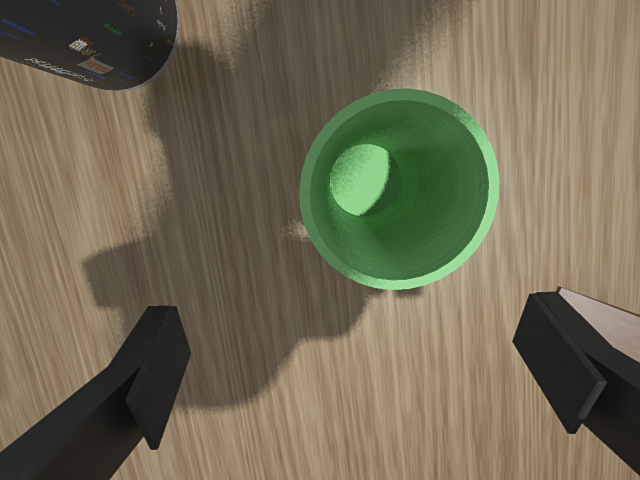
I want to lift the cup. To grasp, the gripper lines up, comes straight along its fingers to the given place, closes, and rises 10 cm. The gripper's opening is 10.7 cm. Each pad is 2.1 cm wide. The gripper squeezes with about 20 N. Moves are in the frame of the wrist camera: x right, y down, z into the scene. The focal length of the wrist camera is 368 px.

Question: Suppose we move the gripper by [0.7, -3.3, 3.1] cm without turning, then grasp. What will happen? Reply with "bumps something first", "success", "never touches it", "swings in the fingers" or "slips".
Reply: success

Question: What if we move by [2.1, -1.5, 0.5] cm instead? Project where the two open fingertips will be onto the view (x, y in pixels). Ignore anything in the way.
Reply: [253, 280] and [574, 268]

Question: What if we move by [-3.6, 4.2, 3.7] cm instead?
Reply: [131, 408] and [387, 399]

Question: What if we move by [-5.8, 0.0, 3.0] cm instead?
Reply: [69, 311] and [335, 301]

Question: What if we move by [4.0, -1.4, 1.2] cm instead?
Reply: [312, 282] and [614, 271]

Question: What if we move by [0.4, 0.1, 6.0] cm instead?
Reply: [239, 302] and [460, 294]

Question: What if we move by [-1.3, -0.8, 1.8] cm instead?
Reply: [166, 296] and [456, 285]
